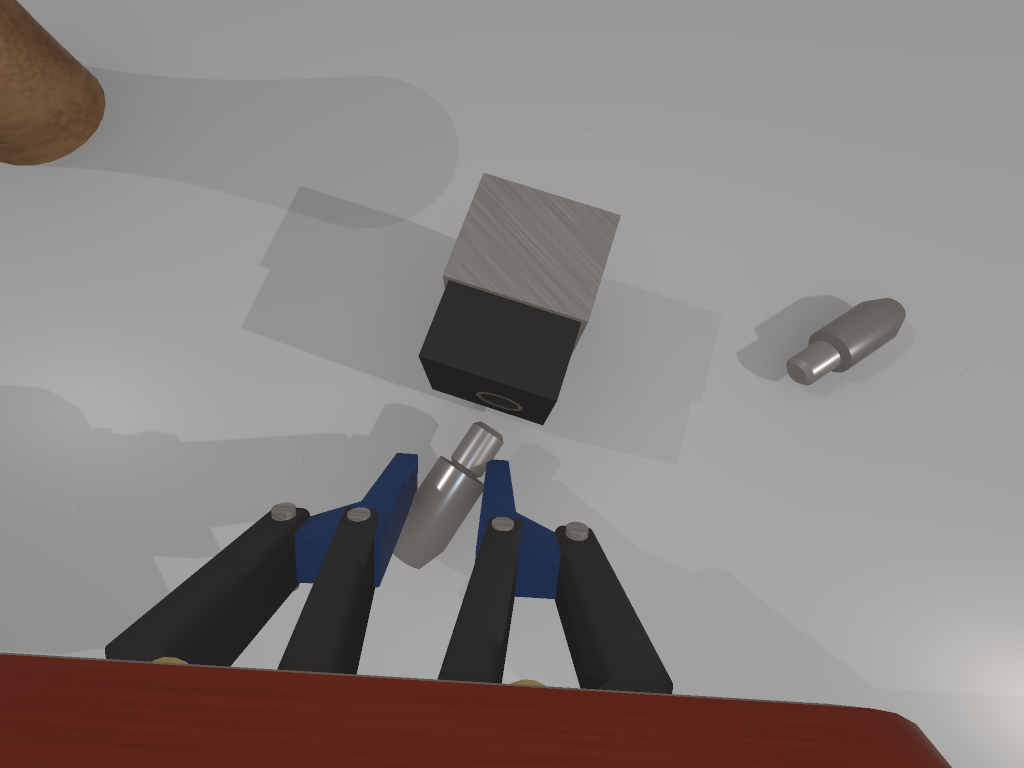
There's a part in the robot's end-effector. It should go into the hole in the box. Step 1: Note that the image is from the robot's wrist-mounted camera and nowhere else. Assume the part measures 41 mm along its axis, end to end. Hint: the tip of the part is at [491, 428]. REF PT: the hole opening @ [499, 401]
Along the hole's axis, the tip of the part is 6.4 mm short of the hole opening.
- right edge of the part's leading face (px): [502, 435]
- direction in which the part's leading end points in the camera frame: [0.55, -0.82, 0.13]
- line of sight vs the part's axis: 88°
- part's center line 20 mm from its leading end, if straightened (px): [467, 498]
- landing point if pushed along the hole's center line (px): [498, 407]
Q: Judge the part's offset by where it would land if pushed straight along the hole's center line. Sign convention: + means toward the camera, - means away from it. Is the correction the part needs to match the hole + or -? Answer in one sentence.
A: The correction is +.
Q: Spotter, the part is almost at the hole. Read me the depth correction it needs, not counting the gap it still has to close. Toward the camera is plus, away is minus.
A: +7 mm
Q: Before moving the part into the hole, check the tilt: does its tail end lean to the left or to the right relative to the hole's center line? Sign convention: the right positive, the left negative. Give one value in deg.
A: -15
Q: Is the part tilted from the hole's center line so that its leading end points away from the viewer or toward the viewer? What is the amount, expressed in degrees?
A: toward, 8°
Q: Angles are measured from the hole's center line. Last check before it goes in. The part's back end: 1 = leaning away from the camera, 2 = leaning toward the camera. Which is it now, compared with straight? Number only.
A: 1
